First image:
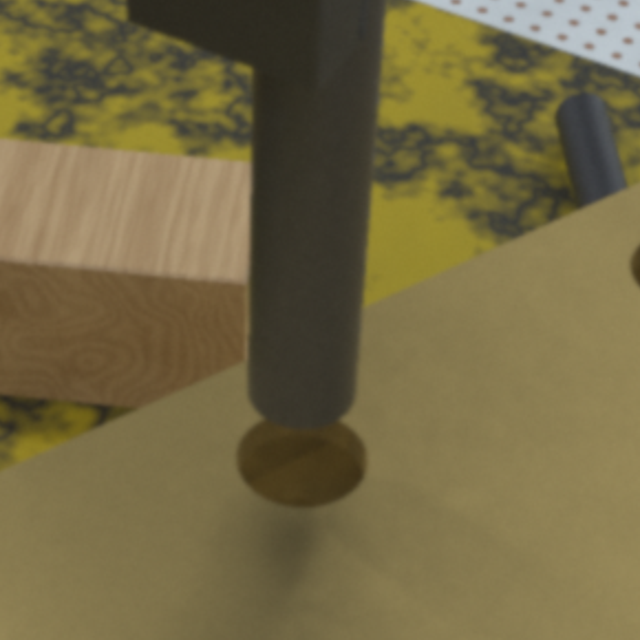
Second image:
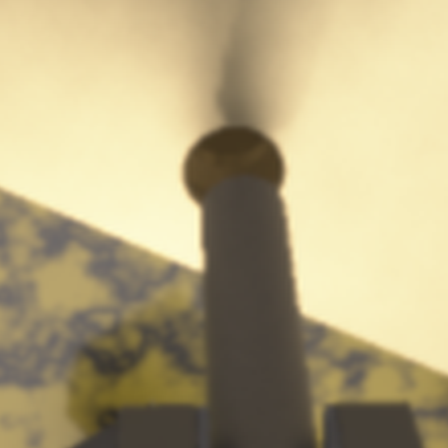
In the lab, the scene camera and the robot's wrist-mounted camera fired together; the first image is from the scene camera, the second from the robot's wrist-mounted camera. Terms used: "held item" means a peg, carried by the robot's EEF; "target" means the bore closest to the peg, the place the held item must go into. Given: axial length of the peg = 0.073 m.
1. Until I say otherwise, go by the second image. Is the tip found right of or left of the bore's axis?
right
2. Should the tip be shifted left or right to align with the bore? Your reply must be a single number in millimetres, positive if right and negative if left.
-1
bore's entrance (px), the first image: (302, 458)
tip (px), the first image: (301, 389)
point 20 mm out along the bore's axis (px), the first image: (308, 328)
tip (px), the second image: (243, 214)
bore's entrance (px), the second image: (233, 172)
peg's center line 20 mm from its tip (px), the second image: (250, 296)
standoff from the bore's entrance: 12 mm
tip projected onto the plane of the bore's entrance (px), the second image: (239, 172)
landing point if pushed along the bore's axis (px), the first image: (298, 463)
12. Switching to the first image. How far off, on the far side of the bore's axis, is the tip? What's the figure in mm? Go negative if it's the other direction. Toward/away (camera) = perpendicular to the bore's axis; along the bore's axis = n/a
-1
